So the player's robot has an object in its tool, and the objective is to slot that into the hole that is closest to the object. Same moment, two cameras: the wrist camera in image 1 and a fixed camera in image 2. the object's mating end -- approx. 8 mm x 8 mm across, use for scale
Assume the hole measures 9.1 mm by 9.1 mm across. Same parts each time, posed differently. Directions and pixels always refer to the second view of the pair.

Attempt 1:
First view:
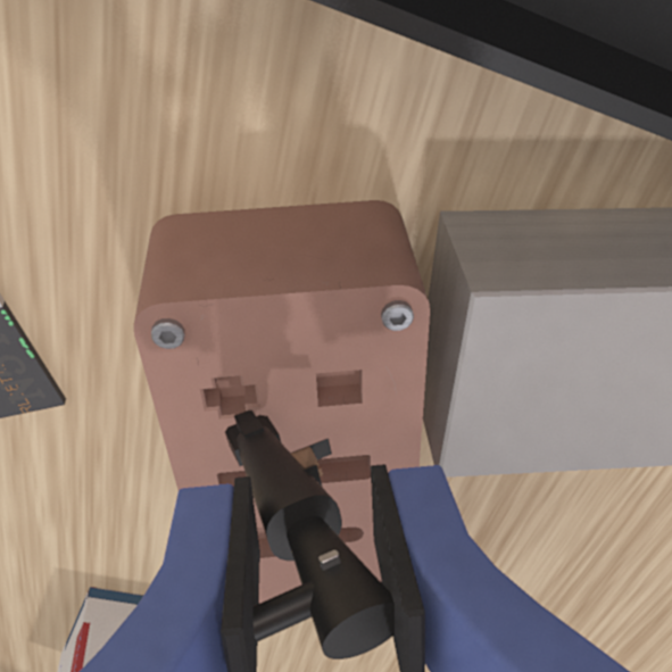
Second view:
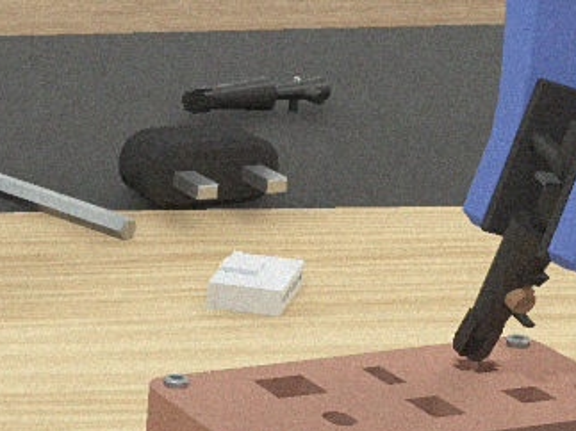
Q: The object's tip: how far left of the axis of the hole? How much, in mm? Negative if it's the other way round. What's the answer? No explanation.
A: 1.8
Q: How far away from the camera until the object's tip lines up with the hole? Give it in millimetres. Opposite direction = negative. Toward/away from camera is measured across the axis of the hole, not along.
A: 4.0
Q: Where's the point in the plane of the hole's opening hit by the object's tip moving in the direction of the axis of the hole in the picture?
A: (465, 369)
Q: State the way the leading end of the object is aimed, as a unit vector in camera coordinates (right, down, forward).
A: [-0.32, 0.74, 0.59]

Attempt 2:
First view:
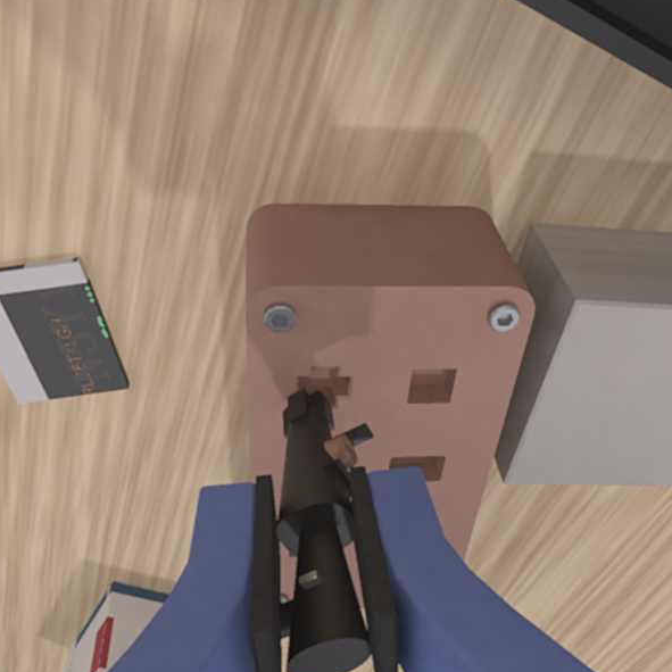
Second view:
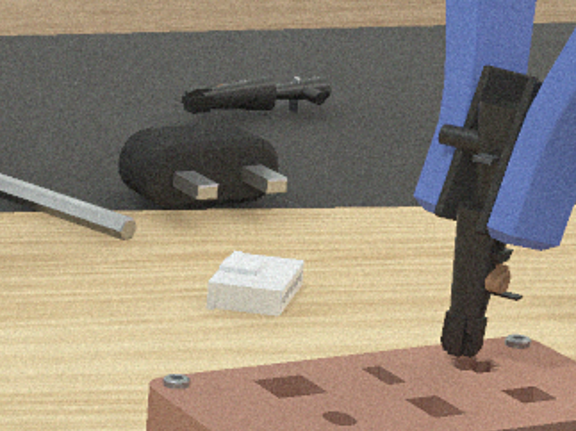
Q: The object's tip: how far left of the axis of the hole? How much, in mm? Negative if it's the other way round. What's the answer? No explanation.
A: 3.4
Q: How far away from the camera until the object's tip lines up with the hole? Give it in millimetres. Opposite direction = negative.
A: -1.5
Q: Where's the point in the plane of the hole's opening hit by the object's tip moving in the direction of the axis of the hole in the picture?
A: (458, 360)
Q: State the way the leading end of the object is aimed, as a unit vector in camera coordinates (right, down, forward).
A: [-0.09, 0.91, 0.40]

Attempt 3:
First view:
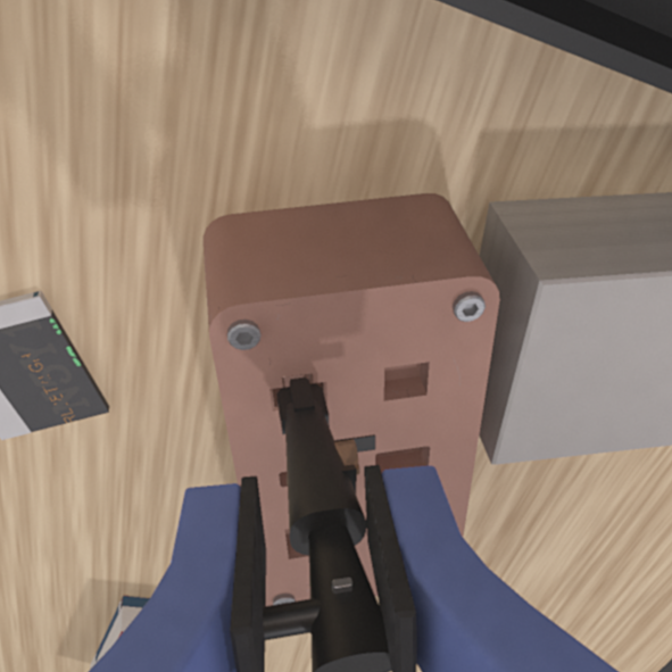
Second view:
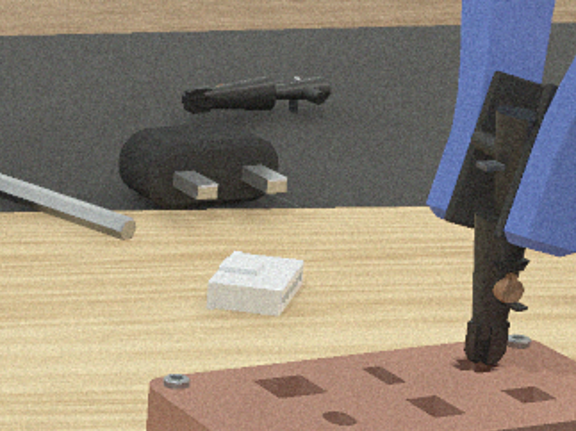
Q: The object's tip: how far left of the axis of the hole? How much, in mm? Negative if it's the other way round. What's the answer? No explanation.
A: -1.6
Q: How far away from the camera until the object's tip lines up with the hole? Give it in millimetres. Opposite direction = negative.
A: -1.2
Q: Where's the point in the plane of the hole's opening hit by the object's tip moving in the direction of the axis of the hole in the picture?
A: (483, 363)
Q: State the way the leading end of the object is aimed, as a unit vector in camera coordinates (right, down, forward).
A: [-0.02, 0.90, 0.44]

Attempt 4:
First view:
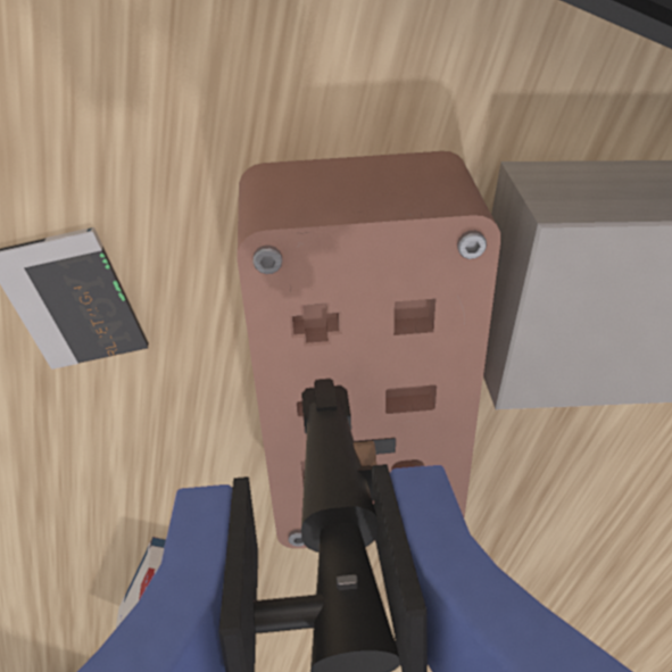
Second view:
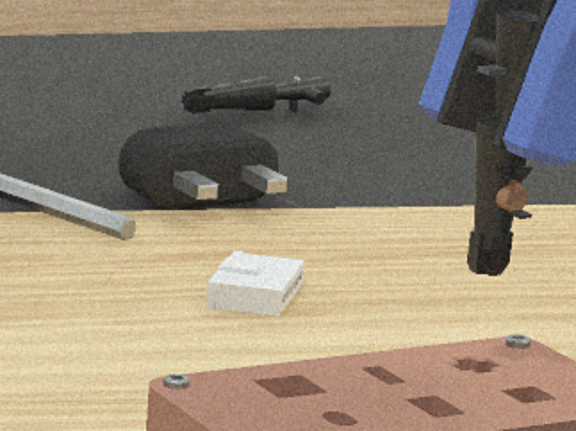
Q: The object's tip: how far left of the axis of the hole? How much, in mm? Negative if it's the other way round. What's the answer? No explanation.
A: 0.0
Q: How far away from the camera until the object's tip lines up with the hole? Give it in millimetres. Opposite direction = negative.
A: 0.0
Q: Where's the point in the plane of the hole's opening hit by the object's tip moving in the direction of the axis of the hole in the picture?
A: (475, 364)
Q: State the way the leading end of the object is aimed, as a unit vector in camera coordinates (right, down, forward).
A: [-0.01, 0.90, 0.43]

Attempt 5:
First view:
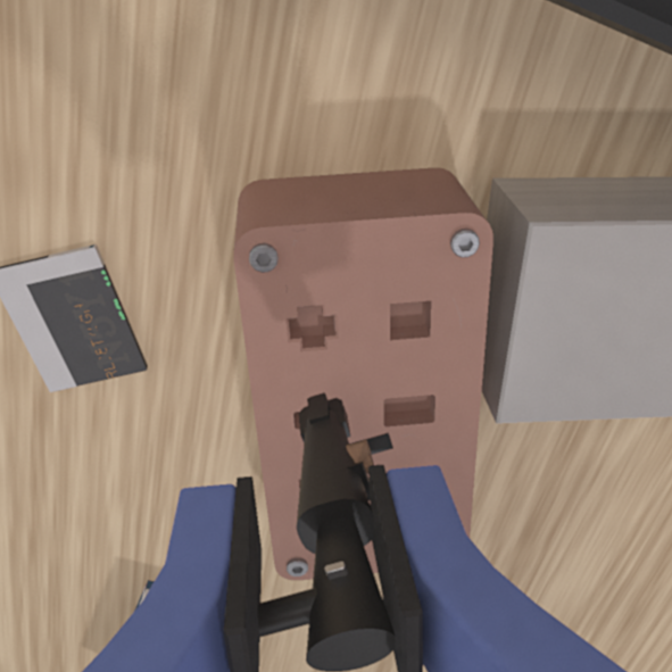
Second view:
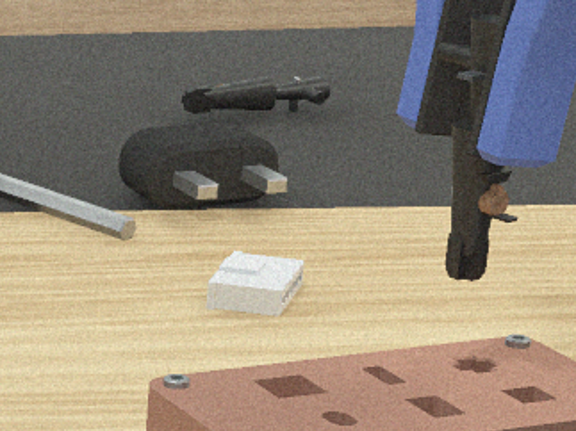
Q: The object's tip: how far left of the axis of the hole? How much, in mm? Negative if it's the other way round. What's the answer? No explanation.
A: 4.3
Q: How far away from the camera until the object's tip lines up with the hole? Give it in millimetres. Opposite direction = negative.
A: 3.4
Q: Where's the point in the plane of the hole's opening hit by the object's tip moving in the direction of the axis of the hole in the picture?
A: (452, 367)
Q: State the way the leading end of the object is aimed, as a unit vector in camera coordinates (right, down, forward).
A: [-0.01, 0.90, 0.43]
